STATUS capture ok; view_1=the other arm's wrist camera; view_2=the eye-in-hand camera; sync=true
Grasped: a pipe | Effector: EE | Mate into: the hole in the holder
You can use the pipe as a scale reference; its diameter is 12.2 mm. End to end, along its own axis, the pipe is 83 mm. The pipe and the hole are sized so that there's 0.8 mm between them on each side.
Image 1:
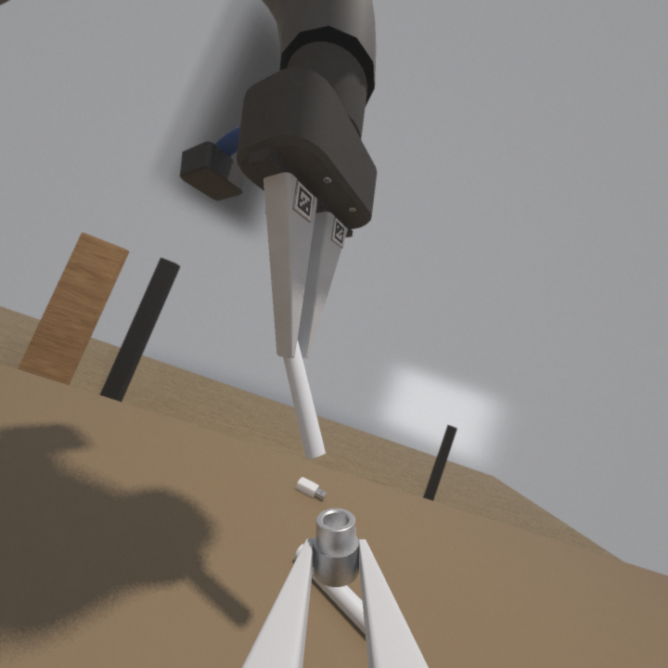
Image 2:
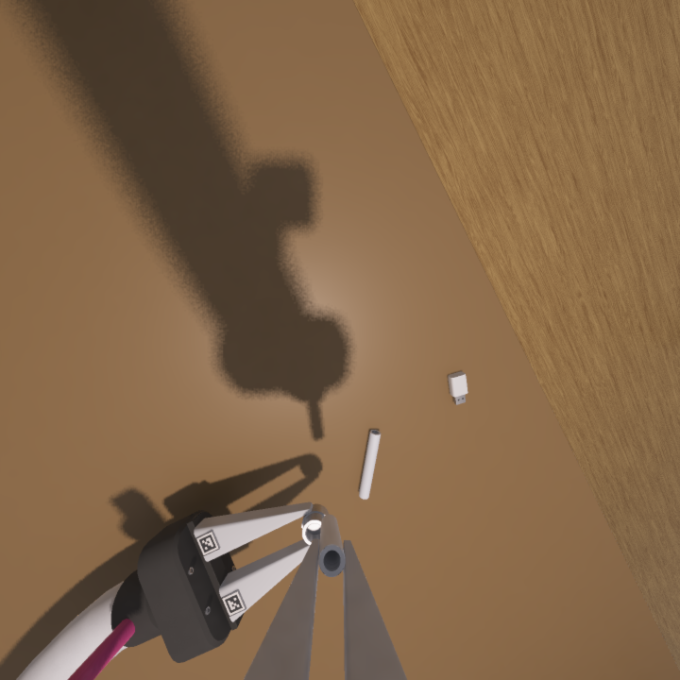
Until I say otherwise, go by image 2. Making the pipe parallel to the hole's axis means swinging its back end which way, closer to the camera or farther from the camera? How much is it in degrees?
18 deg farther

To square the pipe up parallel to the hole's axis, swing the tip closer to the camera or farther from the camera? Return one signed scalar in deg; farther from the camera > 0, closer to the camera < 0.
-18

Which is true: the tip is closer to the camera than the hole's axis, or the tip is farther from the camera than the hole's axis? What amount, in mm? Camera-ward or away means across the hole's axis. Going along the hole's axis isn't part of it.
20.7 mm closer

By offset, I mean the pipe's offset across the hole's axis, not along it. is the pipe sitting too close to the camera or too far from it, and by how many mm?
too close to the camera, 20.7 mm

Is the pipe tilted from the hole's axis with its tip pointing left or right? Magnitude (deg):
0 deg

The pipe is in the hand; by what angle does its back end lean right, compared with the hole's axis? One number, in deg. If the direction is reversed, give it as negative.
0
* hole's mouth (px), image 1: (335, 518)
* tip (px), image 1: (315, 455)
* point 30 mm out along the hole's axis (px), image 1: (335, 458)
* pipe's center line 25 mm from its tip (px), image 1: (306, 414)
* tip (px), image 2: (329, 524)
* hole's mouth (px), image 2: (314, 533)
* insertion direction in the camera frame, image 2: [-0.02, 0.11, 0.99]
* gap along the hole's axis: 24.8 mm
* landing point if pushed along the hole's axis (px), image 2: (329, 507)
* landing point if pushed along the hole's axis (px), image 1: (315, 498)
